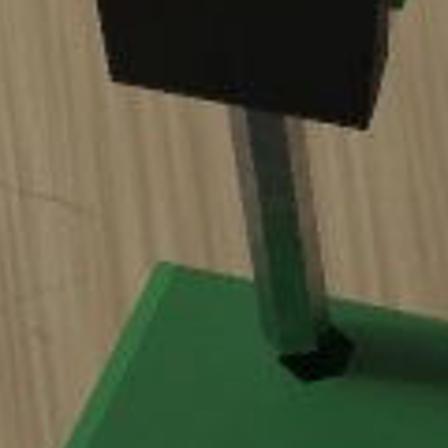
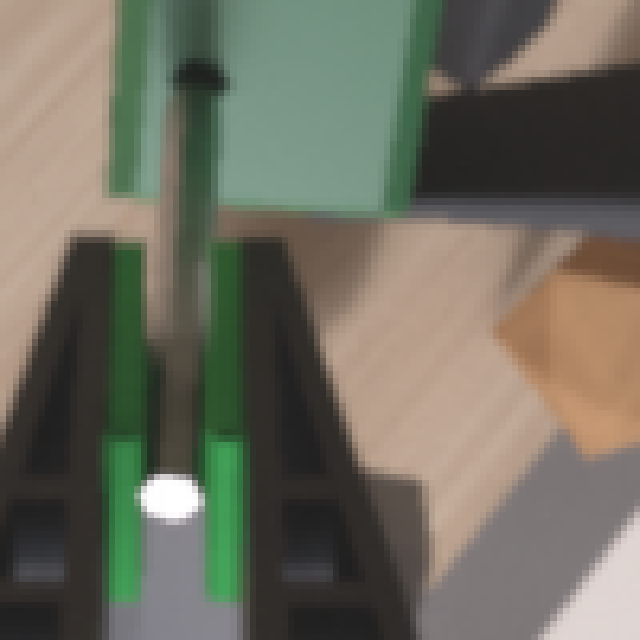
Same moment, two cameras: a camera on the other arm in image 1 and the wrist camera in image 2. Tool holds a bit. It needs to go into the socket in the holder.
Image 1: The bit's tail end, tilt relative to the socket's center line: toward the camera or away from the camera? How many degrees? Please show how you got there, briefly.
Tip at (297, 333)
10 mm back along its center line: (277, 199)
If it were straight, that would be at (288, 205)
The difference has a component of 6.8 px away from the camera
At about 13.67 px/mm, that's 6.8 / 13.67 = 0.5 mm
Its tail end leans asin(0.5 / 10) = 3° that way, so its tip points toward the camera
Answer: away, 3 deg

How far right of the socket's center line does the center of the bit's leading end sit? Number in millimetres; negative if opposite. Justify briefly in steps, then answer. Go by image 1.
Tip at (297, 333), socket at (316, 351)
Gap along the axis ≈ 0.8 mm
Pushed straight in, it lands at (298, 342)
Its miss has a component of 17.8 px left
Scale that way ≈ 17.52 px/mm
Offset = 17.8 / 17.52 = 1.0 mm
Answer: -1.0

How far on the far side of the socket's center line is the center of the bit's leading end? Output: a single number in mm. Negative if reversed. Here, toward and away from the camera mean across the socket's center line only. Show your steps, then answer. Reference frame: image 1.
Image 1: tip at (297, 333), socket at (316, 351)
Image 2: tip at (193, 103), socket at (200, 82)
Let g be the gap along the axis, d the offset away from image 1's camera, and s the offset to the right in image 1
s ≈ -1.0 mm
In image 1 it looks 1.1 mm out along the axis: 0.64 g + 0.76 d + 0.01 s = 1.1
In image 2 it looks -0.4 mm across the axis (right is positive): -0.96 d - 0.29 s = -0.4
Solving: g = 0.9 mm, d = 0.7 mm
Answer: 0.7

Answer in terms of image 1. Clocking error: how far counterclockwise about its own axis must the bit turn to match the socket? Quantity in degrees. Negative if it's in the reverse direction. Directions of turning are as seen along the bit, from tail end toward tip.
6

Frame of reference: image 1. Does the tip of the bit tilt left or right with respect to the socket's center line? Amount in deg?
right, 3 deg
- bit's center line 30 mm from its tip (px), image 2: (174, 423)
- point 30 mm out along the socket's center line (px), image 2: (197, 376)
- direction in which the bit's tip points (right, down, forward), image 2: [0.04, -0.72, 0.69]
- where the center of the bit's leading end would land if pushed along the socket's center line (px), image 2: (193, 96)
